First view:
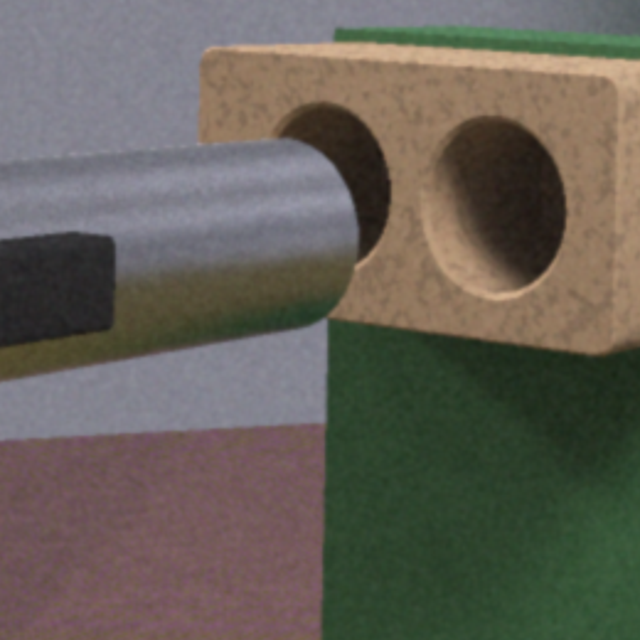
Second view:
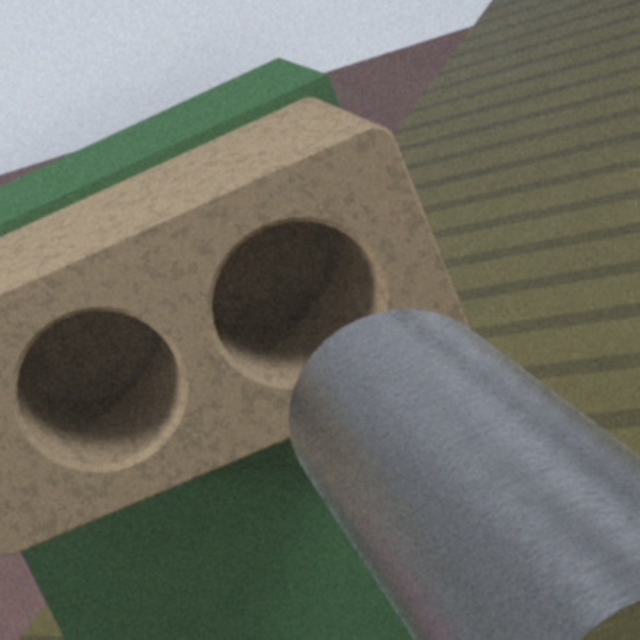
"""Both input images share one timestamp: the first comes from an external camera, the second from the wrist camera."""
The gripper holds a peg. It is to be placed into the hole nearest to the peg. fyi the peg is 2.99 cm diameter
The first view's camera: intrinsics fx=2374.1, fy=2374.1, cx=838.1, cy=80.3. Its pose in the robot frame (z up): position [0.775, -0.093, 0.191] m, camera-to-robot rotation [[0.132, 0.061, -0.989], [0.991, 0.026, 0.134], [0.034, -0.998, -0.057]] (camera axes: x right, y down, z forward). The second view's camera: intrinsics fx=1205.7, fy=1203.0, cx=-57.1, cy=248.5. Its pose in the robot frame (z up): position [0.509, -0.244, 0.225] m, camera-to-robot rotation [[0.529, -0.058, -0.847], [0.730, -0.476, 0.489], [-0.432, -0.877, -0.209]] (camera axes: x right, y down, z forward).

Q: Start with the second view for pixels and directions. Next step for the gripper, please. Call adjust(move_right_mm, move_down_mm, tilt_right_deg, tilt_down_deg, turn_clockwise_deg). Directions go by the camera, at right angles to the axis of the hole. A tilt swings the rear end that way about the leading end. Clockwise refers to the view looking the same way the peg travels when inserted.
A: adjust(0.1, 0.0, 0, 0, 0)
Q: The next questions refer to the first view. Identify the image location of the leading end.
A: [284, 234]
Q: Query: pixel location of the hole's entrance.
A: [492, 207]
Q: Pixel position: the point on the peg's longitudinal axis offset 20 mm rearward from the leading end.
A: [190, 246]
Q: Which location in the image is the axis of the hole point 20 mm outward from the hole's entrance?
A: [418, 217]
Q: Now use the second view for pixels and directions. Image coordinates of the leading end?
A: [397, 412]
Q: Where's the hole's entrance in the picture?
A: [297, 304]
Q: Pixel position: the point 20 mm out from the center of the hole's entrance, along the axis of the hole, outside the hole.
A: [330, 339]
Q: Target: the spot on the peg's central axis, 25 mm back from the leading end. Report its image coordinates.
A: [471, 492]
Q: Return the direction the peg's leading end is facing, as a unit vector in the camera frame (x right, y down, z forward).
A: [0.02, -0.24, 0.97]
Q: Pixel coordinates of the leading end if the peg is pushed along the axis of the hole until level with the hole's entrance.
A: [296, 304]
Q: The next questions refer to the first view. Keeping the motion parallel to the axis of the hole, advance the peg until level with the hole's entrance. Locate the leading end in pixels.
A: [492, 207]
